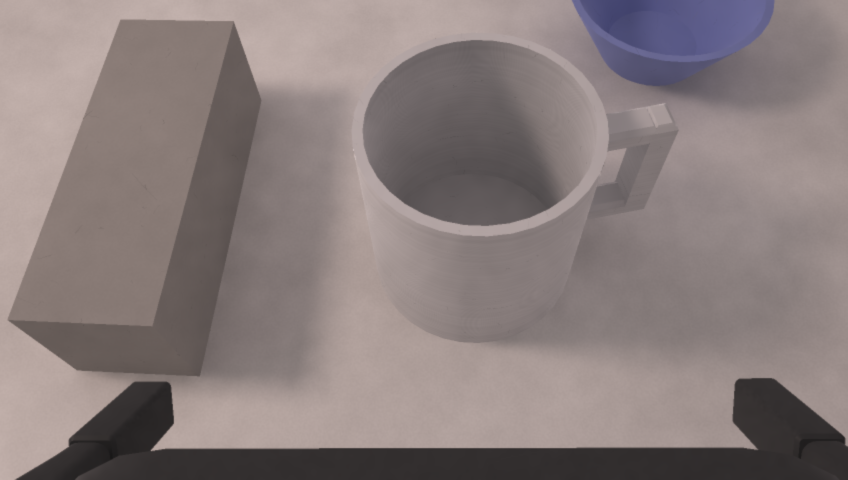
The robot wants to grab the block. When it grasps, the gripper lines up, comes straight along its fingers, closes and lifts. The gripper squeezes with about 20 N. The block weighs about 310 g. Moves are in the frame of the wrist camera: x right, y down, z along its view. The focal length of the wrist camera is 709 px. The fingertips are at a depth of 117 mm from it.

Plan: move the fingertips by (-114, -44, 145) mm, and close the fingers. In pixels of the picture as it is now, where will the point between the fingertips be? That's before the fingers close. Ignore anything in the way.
(126, 192)

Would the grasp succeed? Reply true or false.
true
